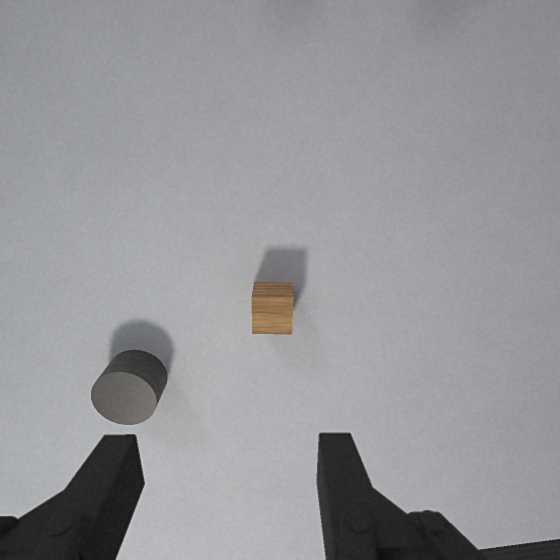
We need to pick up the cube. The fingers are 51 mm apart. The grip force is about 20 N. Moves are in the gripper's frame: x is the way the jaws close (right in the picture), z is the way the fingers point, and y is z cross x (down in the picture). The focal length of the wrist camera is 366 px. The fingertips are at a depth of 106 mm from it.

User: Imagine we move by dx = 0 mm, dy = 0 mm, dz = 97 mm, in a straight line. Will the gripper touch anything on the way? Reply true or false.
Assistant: false

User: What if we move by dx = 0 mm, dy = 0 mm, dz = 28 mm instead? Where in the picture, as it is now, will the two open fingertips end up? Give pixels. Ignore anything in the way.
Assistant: [168, 395] and [309, 395]

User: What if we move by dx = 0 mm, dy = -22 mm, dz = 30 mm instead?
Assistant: [162, 340] and [310, 340]

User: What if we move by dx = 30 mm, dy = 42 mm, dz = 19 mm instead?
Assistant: [253, 502] and [387, 501]

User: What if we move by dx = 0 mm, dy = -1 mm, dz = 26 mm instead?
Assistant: [165, 398] and [309, 397]

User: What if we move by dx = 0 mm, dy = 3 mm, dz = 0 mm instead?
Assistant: [142, 467] and [317, 465]
